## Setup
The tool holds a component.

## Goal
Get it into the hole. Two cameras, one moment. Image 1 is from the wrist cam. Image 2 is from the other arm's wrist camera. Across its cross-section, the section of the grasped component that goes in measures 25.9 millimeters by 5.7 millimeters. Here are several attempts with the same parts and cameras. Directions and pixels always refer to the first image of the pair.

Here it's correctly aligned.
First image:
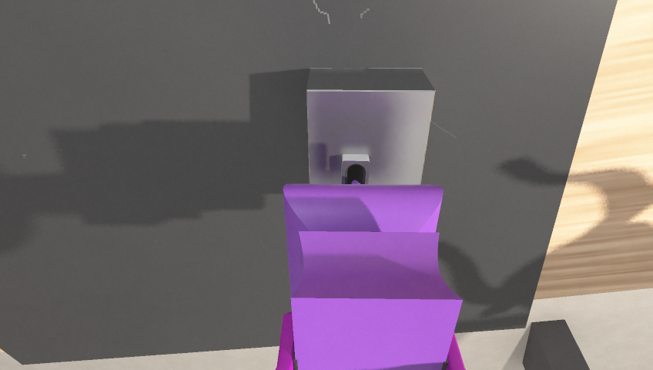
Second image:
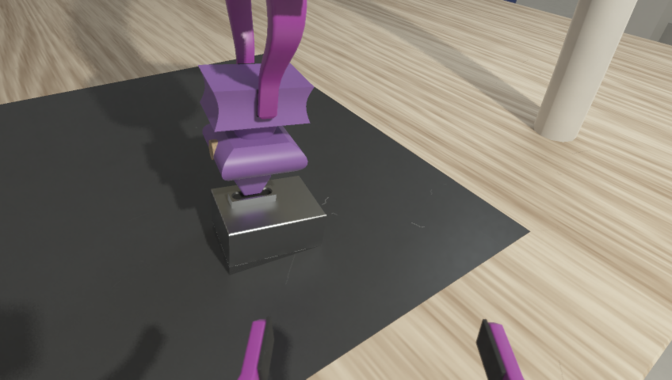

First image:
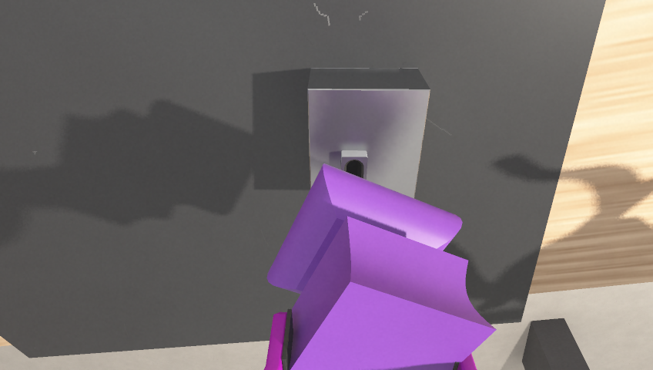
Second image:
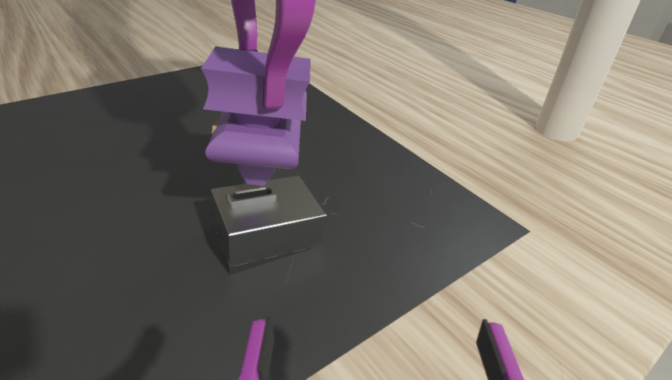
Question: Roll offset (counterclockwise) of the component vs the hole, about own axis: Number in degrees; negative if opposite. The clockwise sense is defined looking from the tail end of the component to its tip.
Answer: -24

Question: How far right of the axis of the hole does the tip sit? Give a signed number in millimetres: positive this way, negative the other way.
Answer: +0.3

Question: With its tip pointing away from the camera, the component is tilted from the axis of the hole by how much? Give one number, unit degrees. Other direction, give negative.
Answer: 0

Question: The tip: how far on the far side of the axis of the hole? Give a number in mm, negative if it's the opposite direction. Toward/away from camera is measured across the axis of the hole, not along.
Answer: -2.2
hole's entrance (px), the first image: (353, 186)

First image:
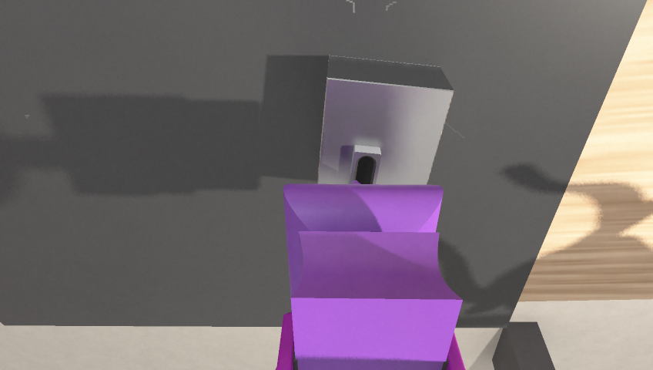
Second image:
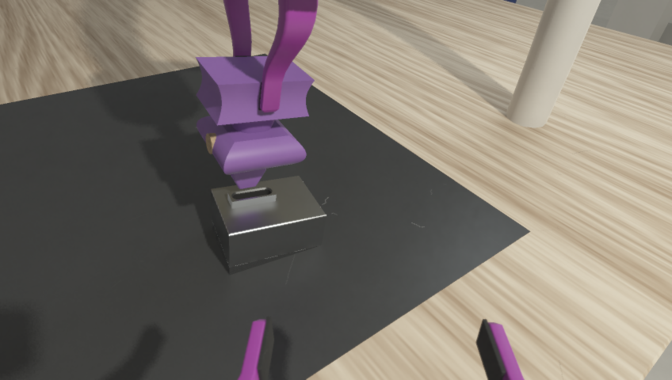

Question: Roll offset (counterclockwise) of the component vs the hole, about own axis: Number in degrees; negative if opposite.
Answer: +5

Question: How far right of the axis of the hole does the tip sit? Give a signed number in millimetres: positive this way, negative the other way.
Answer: -3.9

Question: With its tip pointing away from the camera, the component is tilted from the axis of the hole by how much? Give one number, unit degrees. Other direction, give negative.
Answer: +2

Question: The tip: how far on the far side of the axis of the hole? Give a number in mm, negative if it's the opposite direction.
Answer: +1.9
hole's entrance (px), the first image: (362, 183)
